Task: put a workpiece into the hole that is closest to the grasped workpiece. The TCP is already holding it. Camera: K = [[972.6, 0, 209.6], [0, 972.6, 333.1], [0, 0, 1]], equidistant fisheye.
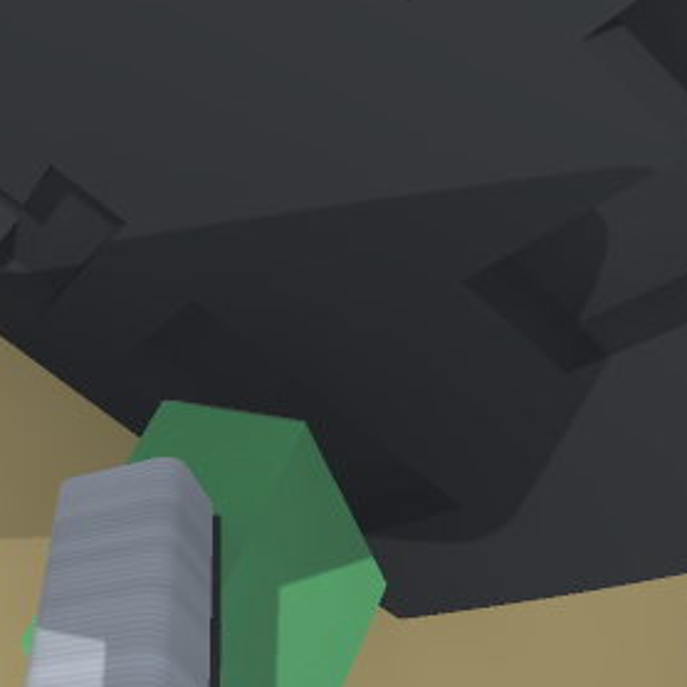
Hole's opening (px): [279, 436]
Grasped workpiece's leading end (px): [285, 494]
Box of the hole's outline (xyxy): [107, 300, 464, 539]
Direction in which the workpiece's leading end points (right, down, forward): [0.43, -0.74, 0.51]
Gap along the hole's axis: 8.0 mm
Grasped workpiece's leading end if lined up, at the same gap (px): [252, 491]
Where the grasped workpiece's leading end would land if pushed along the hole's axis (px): [313, 437]
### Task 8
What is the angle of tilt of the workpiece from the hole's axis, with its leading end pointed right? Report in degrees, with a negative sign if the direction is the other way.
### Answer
0
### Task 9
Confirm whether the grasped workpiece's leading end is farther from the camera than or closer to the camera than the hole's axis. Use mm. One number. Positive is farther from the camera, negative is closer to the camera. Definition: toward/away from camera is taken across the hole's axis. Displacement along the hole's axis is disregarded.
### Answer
-3.4
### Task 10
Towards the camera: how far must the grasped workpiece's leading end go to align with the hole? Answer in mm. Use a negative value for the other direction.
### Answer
-3.4
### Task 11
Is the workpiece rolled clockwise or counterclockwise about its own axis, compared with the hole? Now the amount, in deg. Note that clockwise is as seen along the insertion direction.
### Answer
35 degrees clockwise
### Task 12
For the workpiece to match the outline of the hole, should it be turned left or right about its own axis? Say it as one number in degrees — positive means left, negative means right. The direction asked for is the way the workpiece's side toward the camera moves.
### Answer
35
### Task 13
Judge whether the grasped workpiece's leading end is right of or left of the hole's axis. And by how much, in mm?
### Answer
3.6 mm right
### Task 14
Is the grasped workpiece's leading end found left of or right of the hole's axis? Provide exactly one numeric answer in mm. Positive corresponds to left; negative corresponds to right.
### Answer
-3.6
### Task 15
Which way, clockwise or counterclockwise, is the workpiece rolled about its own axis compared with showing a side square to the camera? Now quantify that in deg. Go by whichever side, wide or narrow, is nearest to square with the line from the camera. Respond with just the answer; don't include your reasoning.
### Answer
32 degrees counterclockwise
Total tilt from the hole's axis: 0 degrees
